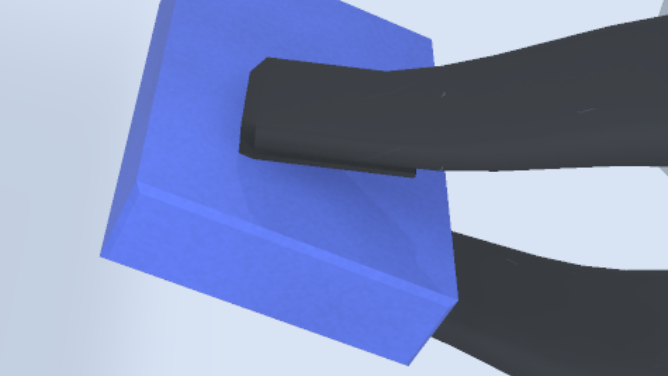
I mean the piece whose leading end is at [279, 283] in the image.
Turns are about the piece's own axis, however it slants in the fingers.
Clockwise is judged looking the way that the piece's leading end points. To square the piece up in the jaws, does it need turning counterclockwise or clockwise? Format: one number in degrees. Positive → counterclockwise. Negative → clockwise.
-19.1
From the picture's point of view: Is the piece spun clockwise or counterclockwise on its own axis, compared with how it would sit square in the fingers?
clockwise
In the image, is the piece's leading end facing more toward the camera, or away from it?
toward
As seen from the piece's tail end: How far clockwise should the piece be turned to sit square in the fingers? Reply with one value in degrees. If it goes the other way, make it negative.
19.1
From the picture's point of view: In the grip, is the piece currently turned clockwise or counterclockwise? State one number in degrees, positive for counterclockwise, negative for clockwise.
-19.1
